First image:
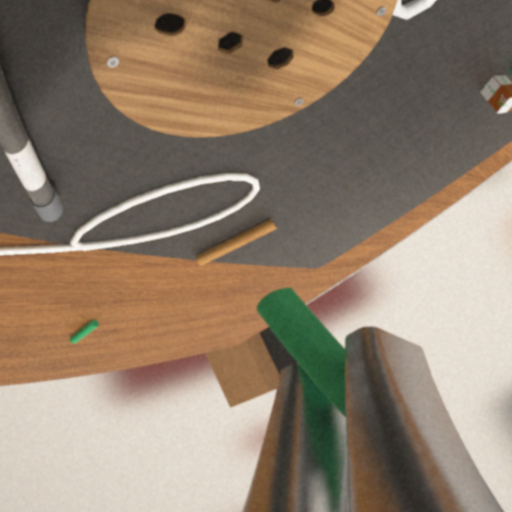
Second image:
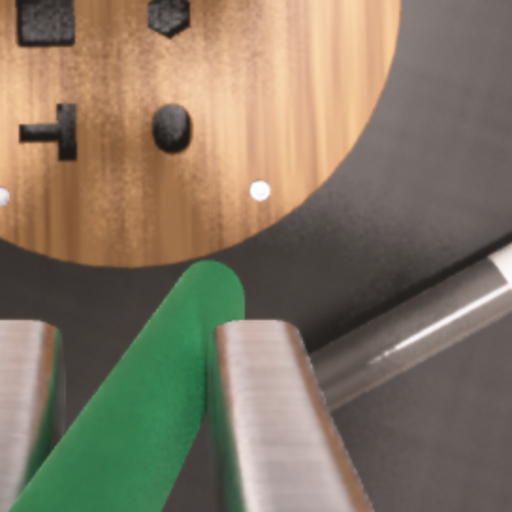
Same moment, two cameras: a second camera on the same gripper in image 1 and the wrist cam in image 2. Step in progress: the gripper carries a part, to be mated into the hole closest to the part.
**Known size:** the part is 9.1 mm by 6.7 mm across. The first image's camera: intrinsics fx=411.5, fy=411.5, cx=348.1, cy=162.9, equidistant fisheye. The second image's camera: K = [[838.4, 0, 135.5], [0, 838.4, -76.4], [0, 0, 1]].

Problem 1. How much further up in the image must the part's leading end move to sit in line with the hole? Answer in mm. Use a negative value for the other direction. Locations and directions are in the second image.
+0.3
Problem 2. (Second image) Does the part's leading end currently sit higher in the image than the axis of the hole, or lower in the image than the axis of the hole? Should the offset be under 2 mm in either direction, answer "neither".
neither
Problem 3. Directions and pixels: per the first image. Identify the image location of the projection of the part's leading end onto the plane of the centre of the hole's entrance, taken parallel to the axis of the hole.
(169, 25)
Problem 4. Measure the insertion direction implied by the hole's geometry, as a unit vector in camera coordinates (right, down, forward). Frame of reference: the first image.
[-0.46, -0.79, 0.41]
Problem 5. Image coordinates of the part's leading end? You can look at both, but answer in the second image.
(211, 305)
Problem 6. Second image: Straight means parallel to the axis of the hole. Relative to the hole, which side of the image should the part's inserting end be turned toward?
Left
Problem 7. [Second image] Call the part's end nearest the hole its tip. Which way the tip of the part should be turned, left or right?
It should be turned to the left.
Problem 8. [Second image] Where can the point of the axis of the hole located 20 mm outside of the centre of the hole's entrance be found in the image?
(177, 152)
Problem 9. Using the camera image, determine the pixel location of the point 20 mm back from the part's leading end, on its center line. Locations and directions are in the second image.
(154, 403)
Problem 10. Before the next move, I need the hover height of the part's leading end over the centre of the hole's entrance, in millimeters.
86.6
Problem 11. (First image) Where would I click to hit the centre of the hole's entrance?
(170, 25)
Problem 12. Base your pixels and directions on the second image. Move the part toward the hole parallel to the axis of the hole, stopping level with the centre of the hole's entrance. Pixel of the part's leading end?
(173, 131)
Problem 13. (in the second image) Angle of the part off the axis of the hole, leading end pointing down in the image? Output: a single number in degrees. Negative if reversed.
0
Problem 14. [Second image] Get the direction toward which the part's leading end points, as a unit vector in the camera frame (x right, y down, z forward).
[0.31, 0.05, 0.95]
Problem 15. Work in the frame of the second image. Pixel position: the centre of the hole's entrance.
(172, 130)
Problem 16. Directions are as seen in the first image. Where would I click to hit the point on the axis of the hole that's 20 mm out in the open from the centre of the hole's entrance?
(183, 67)
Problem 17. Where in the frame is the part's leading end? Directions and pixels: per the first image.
(275, 300)
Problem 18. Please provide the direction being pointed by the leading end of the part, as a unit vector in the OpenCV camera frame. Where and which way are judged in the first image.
[-0.65, -0.56, 0.52]
